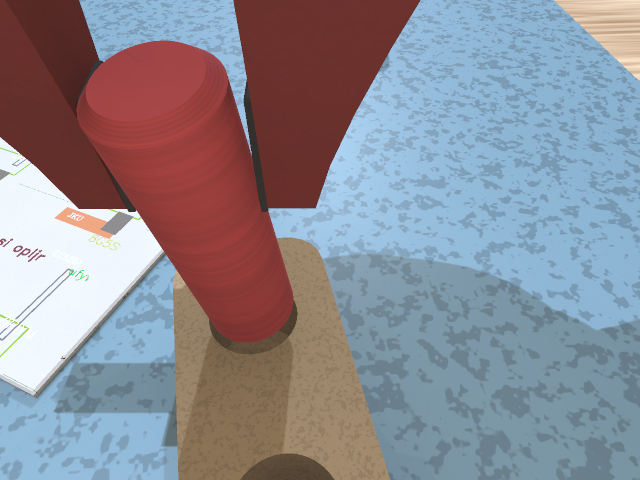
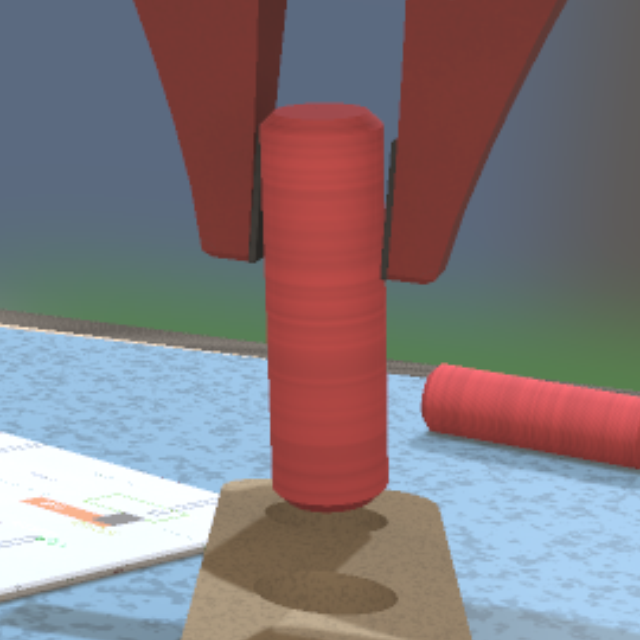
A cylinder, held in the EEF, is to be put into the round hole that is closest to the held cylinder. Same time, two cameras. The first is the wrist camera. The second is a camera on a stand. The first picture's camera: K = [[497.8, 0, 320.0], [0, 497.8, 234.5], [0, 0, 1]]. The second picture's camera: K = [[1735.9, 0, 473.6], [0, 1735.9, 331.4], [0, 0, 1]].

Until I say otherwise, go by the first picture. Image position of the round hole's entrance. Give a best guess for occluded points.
[253, 315]

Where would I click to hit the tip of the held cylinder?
[253, 306]

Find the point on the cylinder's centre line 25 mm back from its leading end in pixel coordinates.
[222, 241]

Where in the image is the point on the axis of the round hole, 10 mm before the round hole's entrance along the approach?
[248, 286]

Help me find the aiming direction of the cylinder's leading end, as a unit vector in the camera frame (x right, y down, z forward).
[0.09, 0.55, 0.83]

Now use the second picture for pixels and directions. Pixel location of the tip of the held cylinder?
[330, 495]

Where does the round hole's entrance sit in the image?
[326, 516]

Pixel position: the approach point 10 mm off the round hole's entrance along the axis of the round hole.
[333, 452]

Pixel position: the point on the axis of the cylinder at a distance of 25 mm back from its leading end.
[326, 338]

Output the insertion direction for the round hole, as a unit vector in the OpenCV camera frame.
[-0.11, 0.98, 0.14]

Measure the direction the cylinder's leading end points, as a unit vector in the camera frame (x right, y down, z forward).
[0.00, 0.96, 0.30]

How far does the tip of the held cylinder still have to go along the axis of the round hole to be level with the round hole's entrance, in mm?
3 mm

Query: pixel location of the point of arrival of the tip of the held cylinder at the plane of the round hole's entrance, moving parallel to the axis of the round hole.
[328, 516]

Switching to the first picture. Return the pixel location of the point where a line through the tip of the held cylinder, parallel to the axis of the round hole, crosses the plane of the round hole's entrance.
[254, 315]

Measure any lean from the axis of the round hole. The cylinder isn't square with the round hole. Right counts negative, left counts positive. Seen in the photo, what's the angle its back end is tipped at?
7.1°

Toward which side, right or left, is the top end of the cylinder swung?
left

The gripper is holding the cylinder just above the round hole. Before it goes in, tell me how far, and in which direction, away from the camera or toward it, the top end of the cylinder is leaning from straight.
8.8 degrees, toward the camera

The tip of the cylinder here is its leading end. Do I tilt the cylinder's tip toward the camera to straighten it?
Yes.

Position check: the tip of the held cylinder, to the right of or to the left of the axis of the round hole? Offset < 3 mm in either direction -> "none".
none

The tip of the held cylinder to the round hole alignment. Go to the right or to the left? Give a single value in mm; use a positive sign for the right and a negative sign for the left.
0
